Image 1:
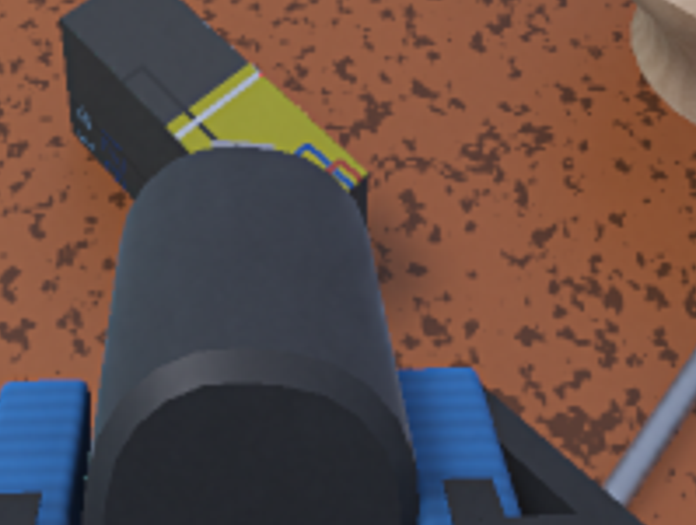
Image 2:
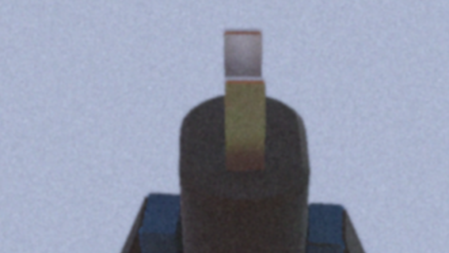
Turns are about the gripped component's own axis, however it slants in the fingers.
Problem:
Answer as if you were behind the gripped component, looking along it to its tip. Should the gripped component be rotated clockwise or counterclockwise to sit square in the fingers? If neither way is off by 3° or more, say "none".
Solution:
Counterclockwise

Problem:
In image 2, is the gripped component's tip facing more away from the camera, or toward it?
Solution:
Toward
